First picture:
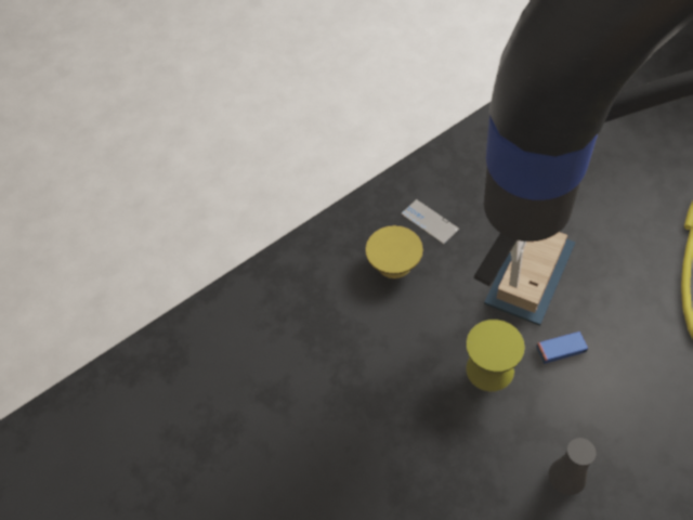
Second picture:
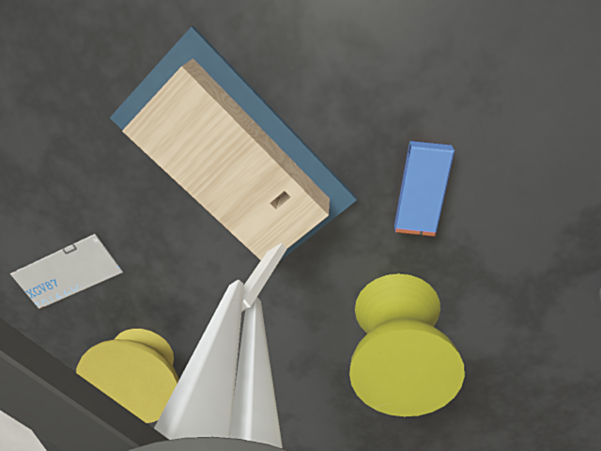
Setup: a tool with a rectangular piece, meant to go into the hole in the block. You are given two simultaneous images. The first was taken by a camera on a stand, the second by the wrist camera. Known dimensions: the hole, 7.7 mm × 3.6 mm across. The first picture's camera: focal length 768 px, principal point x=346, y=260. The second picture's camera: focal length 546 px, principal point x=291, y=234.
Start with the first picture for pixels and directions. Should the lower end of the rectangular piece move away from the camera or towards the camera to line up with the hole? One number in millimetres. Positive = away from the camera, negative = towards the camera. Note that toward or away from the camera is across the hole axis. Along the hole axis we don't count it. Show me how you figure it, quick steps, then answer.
The first picture: tip at x=513, y=286, hole at x=533, y=283
The second picture: tip at x=277, y=249, hole at x=280, y=200
Let g be the gap along the axis, d the offset away from the first picture's camera, and s the offset to the right in the first picture
s ≈ -14.5 mm
In the first picture it looks -6.0 mm out along the axis: 0.55 g + 0.84 d + 0.02 s = -6.0
In the second picture it looks 18.1 mm out along the axis: 0.42 g - 0.37 d - 0.83 s = 18.1
Solving: g = 5.4 mm, d = -10.3 mm
=> +10.3
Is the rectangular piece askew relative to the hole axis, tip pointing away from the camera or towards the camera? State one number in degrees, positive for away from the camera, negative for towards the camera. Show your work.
If it were straight, the rectangular piece would be seen about 32° from end-on
It's seen about 42° from end-on
Its tail end leans 42 - 32 = 10° away from the camera, so its tip points towards the camera
=> -10
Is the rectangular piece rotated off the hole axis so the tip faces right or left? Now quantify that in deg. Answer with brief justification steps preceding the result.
Tip at x=513, y=286
20 mm back along its center line: x=515, y=268
If it were straight, that would be at x=516, y=272
The difference has a component of 1.8 px left
At about 1.33 px/mm, that's 1.8 / 1.33 = 1.4 mm
Its tail end leans asin(1.4 / 20) = 4° that way, so its tip points right
=> 4° right
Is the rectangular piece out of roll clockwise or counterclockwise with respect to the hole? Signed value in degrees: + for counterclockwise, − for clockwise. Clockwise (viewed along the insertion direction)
-6
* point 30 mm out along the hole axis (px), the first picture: x=539, y=263
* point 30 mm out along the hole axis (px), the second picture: x=270, y=238
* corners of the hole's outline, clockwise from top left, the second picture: x=269, y=203, x=284, y=190, x=291, y=197, x=276, y=209
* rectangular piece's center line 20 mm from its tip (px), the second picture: x=260, y=274
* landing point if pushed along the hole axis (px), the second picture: x=279, y=242
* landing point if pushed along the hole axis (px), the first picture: x=512, y=289
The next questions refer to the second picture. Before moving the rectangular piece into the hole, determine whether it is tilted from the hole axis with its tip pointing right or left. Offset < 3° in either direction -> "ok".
right
